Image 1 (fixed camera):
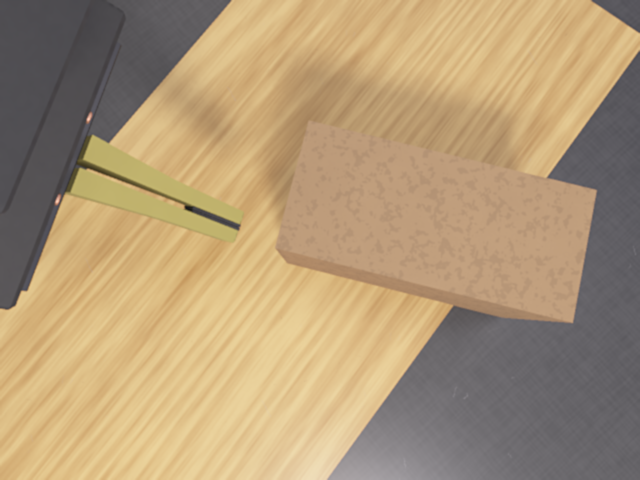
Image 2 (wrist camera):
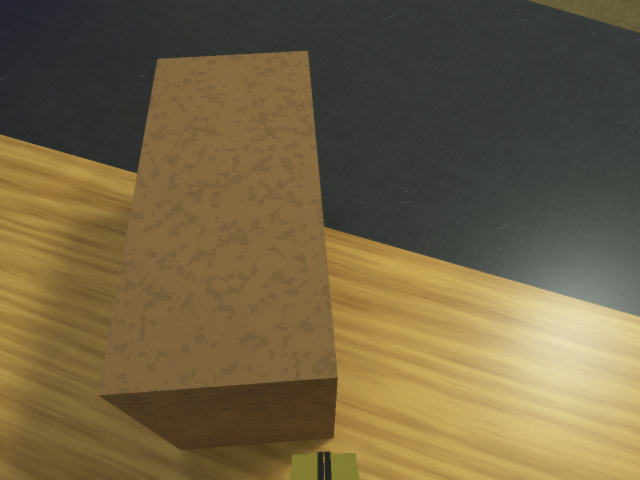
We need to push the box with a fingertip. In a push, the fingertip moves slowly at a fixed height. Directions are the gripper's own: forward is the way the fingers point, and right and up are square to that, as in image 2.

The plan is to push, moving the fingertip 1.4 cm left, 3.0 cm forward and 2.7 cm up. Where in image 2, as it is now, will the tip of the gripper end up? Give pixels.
(277, 332)

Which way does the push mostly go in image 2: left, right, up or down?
up

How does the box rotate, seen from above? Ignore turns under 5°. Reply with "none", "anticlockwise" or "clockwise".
none
